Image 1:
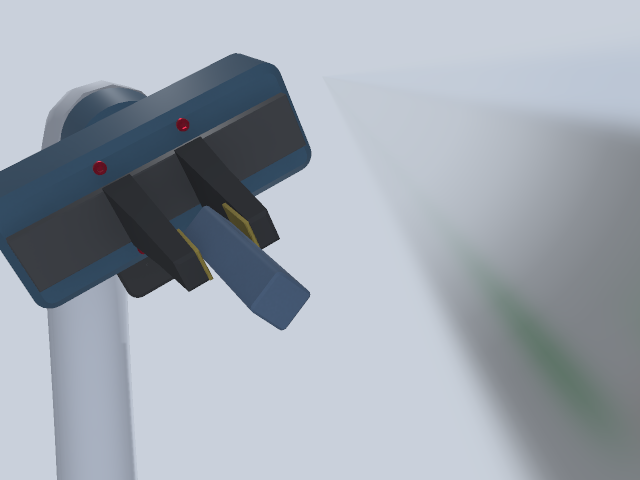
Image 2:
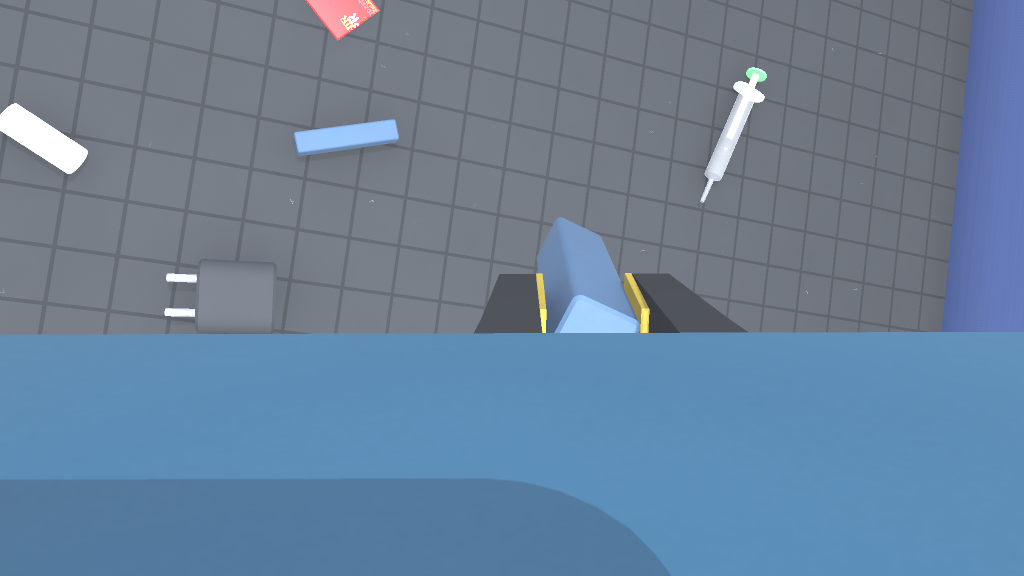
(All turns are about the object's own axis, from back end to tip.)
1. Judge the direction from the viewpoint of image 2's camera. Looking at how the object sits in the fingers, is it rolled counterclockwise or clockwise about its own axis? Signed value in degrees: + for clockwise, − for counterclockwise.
26.0

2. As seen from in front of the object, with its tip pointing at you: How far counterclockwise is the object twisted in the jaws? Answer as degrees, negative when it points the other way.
26.0

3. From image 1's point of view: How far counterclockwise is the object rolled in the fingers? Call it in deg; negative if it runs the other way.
26.0

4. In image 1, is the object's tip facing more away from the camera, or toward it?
Toward

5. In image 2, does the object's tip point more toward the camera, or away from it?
Away

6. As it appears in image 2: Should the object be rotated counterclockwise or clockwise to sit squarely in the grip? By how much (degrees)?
Counterclockwise, 26.0 degrees
